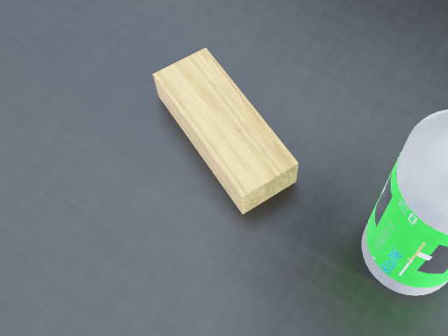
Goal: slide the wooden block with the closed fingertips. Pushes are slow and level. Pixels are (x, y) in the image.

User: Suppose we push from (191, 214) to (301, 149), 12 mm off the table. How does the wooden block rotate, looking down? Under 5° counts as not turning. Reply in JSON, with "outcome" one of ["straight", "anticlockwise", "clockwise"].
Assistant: {"outcome": "anticlockwise"}
